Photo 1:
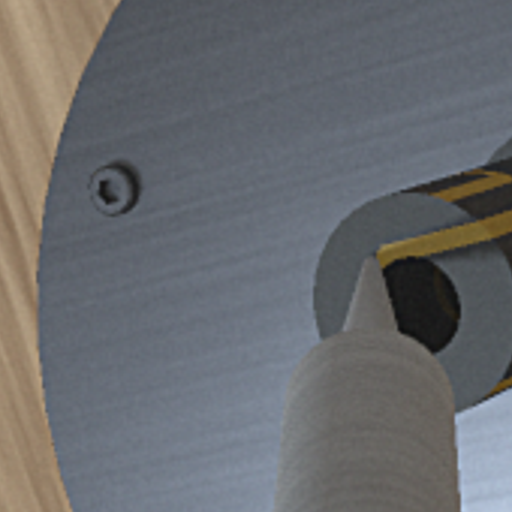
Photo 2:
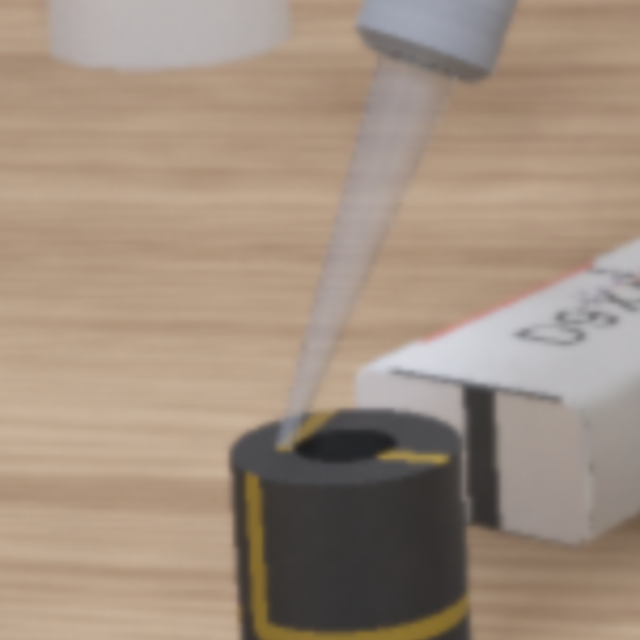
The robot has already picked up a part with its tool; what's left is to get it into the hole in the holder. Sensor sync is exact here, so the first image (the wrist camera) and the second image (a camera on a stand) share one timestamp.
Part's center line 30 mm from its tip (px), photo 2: (423, 52)
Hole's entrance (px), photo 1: (414, 307)
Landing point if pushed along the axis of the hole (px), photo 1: (374, 263)
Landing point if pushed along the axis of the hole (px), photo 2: (284, 452)
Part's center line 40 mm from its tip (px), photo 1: (368, 466)
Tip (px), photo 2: (284, 446)
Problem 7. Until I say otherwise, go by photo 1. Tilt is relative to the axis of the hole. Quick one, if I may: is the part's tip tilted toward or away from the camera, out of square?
Away
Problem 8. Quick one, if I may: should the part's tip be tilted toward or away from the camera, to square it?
Toward
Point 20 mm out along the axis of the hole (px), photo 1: (279, 359)
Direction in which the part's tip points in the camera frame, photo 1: [0.01, -0.36, 0.93]
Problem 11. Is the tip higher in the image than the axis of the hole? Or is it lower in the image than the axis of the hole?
Higher
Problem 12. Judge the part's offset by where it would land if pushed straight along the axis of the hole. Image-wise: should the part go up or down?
Down
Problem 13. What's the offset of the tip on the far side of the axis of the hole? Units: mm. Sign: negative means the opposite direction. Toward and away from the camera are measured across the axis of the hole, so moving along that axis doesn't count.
1.9
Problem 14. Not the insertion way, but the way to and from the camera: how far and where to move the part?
1.9 mm closer to the camera
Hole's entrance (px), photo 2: (345, 445)
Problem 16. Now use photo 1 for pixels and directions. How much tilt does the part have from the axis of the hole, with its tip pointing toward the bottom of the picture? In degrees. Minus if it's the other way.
-17
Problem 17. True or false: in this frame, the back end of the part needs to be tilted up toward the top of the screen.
True
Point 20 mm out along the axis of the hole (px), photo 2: (331, 175)
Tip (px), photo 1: (371, 264)
